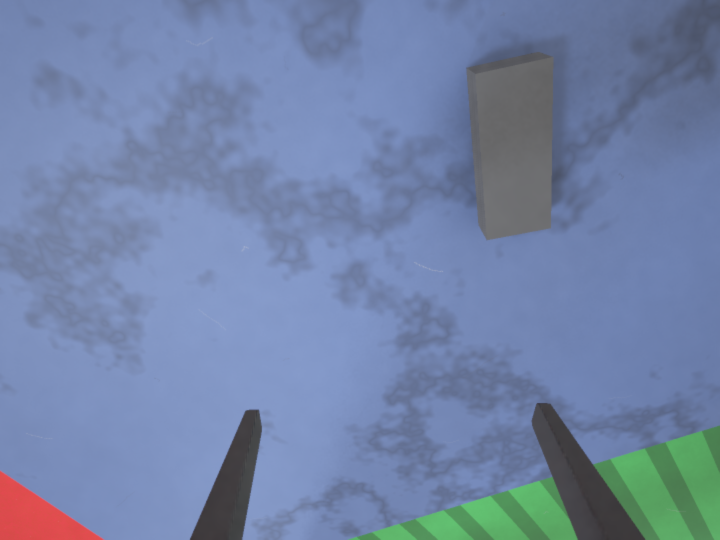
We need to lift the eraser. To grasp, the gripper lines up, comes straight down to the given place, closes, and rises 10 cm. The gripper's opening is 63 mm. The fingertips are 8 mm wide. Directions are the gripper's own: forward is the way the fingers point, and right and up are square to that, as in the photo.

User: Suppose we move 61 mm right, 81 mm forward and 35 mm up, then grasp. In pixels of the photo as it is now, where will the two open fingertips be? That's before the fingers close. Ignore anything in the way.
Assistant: (465, 154) and (648, 151)

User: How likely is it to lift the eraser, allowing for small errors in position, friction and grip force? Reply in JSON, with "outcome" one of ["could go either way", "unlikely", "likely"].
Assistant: {"outcome": "likely"}

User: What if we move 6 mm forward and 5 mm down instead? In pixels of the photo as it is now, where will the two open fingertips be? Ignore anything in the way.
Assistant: (266, 410) and (521, 404)

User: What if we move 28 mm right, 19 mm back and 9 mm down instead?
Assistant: (386, 516) and (688, 508)
